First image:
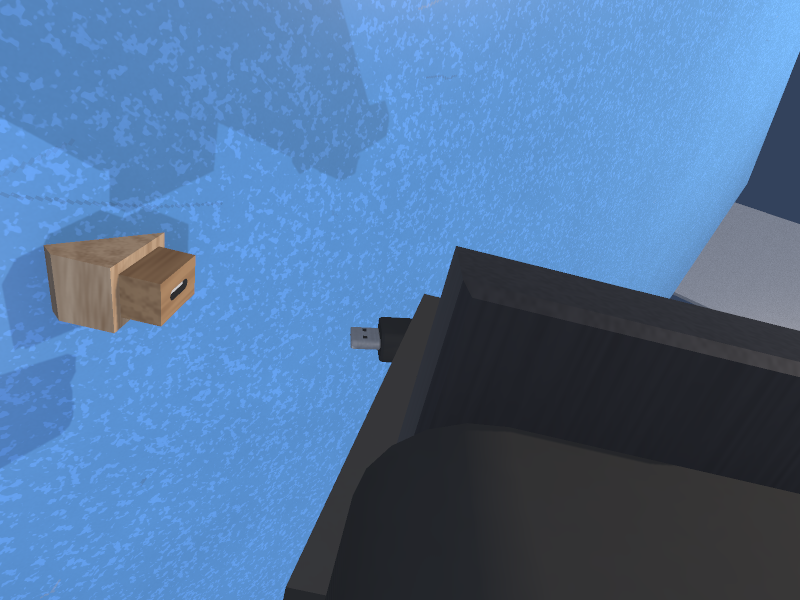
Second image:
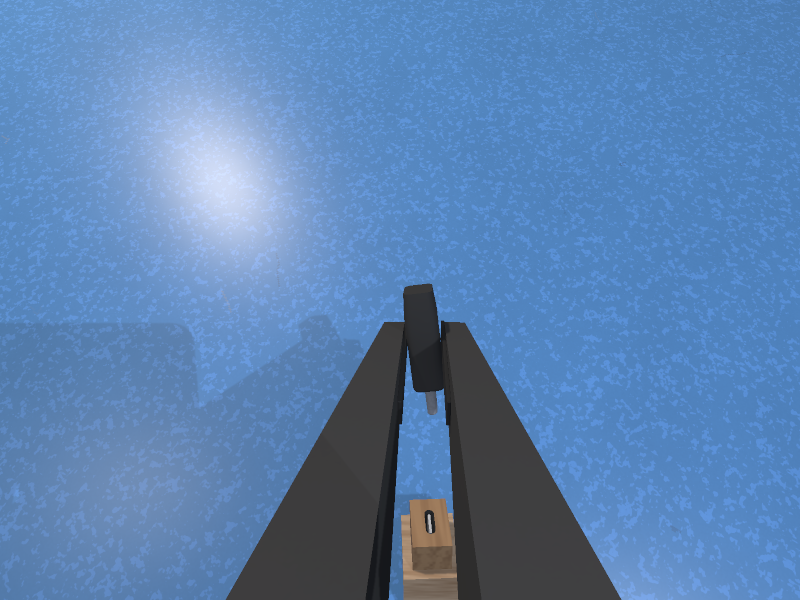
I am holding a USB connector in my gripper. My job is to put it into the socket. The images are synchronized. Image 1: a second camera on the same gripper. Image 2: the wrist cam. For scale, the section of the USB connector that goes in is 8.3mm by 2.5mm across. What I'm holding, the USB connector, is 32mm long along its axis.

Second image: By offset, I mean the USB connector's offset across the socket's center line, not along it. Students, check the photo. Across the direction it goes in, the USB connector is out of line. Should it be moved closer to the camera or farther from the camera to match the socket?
Farther
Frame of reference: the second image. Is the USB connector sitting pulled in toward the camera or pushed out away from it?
Pulled in toward the camera, 3 mm.
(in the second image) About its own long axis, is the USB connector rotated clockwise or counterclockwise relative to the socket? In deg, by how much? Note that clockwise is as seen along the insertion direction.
clockwise, 5°
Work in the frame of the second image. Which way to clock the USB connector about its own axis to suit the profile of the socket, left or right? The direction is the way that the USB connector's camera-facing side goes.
right
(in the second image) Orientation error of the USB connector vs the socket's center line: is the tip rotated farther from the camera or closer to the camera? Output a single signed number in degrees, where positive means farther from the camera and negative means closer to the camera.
-9
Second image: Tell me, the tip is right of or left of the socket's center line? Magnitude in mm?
0 mm
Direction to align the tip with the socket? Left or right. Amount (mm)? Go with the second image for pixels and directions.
0 mm
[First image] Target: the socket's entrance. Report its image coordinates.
[179, 289]
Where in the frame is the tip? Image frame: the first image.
[350, 337]
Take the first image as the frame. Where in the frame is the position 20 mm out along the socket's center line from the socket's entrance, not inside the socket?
[259, 308]
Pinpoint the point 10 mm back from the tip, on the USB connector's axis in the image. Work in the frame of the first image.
[391, 339]
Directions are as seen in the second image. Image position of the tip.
[432, 407]
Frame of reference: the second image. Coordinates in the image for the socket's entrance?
[429, 521]
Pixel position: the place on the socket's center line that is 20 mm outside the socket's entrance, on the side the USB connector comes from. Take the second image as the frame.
[430, 469]
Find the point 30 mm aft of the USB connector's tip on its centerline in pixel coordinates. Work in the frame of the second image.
[418, 295]
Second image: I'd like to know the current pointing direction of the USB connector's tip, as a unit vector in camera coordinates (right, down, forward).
[0.13, 0.96, 0.23]
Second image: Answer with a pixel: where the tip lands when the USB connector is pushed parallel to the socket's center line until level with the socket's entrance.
[431, 530]
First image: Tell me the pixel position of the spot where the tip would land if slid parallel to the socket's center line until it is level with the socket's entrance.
[172, 295]
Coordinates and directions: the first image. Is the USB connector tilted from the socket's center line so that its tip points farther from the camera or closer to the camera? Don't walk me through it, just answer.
closer
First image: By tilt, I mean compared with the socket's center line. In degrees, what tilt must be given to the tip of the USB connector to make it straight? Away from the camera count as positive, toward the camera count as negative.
+5°
